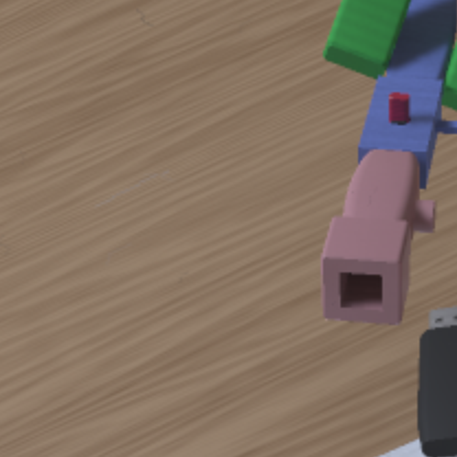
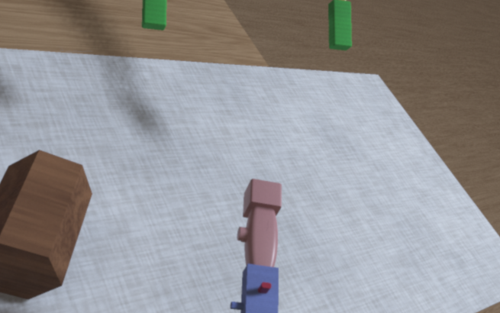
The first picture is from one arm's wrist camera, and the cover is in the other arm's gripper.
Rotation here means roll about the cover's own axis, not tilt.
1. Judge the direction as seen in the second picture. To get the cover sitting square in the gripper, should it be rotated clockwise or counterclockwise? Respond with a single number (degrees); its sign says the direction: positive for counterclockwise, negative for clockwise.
+19
